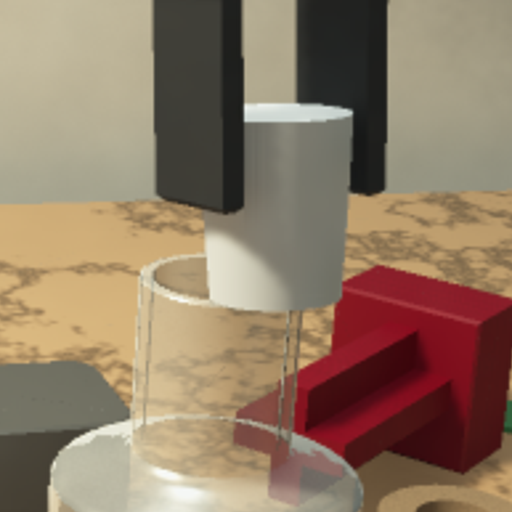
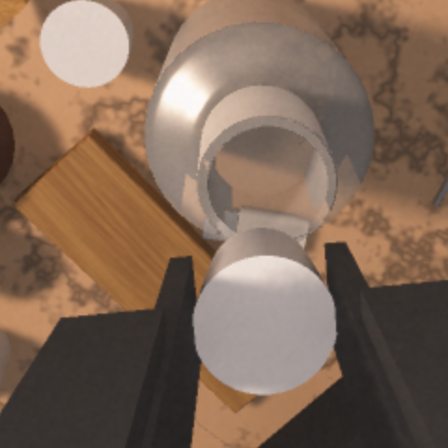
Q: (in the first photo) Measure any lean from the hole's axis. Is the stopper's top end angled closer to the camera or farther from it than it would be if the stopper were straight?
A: It's angled farther from the camera.
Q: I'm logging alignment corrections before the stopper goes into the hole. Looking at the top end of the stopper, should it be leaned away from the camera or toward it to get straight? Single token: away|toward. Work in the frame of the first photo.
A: toward
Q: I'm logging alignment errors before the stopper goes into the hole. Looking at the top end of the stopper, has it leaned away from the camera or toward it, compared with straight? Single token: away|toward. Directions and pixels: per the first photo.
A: away
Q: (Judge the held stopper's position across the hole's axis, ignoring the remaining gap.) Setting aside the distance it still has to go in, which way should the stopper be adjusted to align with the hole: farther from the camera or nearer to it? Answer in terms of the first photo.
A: Farther
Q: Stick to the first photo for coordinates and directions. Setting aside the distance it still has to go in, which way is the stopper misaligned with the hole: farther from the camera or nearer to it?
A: Nearer
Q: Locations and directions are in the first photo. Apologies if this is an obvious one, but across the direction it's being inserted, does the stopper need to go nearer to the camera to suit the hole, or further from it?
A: further
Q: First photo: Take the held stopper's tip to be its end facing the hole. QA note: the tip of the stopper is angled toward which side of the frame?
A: Right
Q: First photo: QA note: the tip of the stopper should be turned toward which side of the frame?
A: Left
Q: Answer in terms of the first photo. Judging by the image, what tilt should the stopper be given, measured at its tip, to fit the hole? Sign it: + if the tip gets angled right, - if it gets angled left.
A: -5°
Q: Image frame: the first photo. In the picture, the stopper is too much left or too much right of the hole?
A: Too much right
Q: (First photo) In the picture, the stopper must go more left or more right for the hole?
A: More left
